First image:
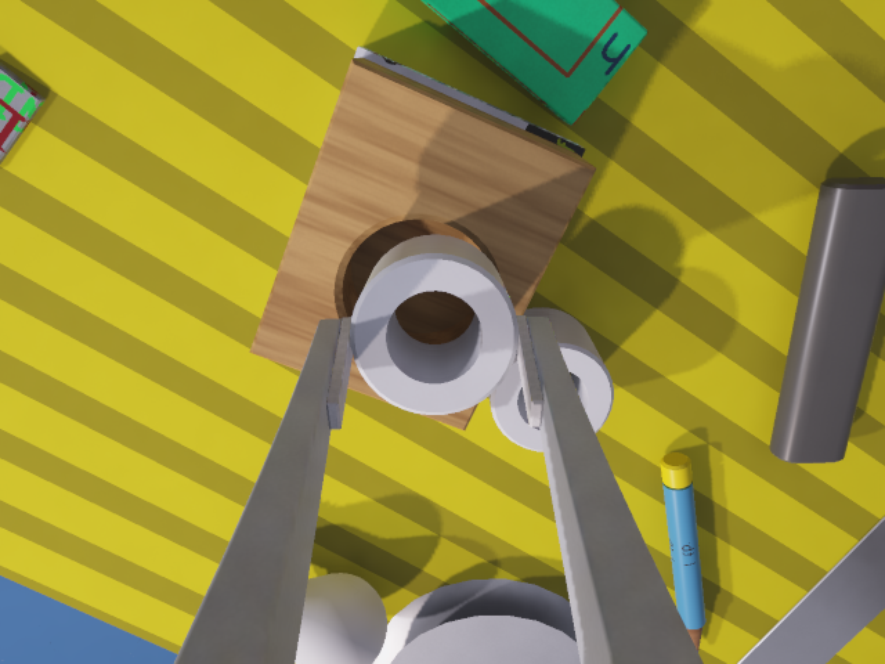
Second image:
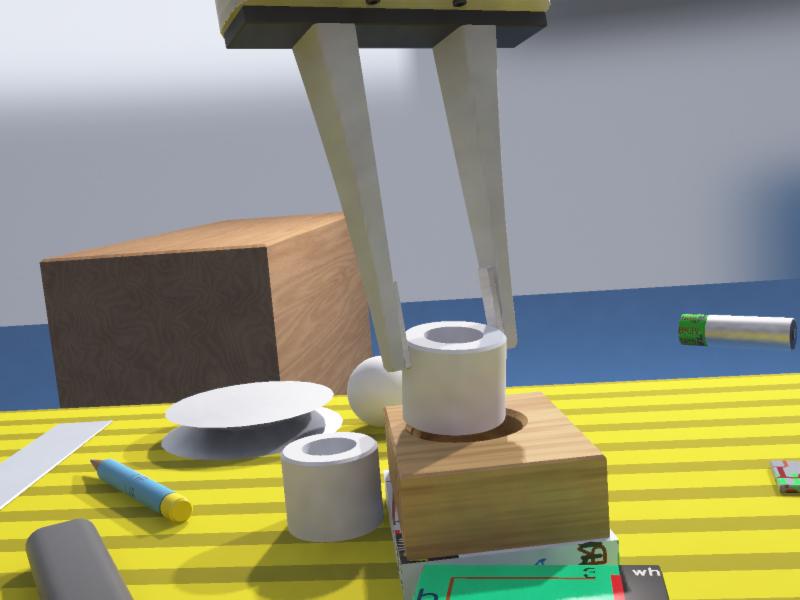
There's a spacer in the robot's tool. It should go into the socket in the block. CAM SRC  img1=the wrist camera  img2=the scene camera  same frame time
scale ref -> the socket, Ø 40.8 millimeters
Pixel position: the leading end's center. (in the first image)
[434, 305]
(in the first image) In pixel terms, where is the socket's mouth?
[418, 296]
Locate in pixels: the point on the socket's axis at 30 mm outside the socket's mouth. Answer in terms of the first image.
[416, 341]
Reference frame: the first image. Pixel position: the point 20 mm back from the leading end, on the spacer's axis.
[434, 325]
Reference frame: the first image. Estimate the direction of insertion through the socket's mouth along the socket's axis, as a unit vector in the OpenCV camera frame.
[-0.01, -0.38, 0.92]
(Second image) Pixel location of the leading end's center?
[453, 414]
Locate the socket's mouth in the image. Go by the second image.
[466, 422]
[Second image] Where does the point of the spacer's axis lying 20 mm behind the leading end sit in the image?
[453, 362]
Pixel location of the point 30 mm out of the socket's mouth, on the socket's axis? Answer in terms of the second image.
[460, 342]
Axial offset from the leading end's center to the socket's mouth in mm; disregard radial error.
3.7 mm
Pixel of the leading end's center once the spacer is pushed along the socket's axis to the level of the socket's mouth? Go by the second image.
[454, 424]
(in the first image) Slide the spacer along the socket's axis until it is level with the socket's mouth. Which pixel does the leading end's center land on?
[434, 300]
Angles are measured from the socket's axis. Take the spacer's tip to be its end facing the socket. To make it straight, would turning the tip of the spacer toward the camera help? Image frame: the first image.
Yes
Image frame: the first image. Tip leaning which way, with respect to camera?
Away from the camera.
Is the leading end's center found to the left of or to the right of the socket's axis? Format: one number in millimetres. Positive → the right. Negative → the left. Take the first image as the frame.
4.4
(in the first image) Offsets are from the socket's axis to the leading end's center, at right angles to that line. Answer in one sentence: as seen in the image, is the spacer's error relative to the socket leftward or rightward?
Its error is rightward.
